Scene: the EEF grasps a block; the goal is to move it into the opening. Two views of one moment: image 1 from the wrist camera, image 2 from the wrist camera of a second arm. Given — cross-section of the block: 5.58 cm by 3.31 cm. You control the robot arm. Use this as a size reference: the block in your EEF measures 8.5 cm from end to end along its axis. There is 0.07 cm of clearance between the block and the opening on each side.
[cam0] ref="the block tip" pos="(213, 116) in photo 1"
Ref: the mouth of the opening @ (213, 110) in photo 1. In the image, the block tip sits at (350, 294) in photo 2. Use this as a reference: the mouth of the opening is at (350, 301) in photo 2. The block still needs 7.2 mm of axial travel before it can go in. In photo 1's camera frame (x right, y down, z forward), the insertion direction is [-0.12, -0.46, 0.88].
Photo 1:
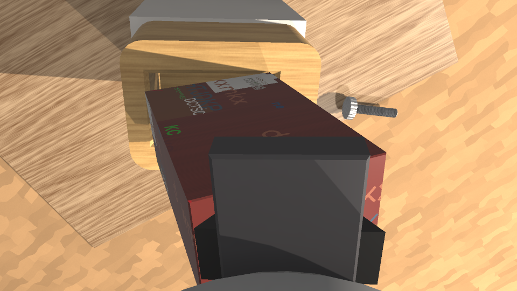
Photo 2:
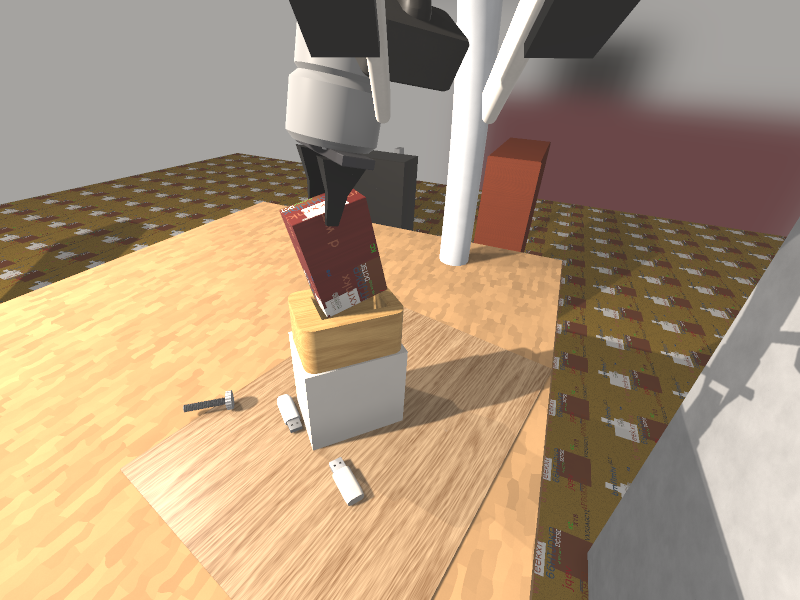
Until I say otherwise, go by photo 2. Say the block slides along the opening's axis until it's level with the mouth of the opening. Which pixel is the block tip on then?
(350, 301)
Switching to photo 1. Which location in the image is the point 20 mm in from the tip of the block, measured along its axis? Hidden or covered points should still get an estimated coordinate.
(226, 133)
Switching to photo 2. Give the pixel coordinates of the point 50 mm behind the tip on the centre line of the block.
(334, 244)
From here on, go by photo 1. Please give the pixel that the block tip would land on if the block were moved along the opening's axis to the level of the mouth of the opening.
(213, 110)
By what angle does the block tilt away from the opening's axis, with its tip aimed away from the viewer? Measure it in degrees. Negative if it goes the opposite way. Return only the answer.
2
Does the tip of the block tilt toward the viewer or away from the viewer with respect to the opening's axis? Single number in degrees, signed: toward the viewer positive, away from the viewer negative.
-2
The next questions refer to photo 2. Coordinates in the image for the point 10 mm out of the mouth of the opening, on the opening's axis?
(350, 291)
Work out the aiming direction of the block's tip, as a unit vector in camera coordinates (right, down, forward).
[0.16, 0.76, 0.63]
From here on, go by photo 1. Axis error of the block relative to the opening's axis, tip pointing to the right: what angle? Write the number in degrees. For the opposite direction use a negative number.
-14
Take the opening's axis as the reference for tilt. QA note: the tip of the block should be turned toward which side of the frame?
Right
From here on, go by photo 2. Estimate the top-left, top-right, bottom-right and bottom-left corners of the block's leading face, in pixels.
(315, 298), (370, 272), (386, 289), (328, 317)
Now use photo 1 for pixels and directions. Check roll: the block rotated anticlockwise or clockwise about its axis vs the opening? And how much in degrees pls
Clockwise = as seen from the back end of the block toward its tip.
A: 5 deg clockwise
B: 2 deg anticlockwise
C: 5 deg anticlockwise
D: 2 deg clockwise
C
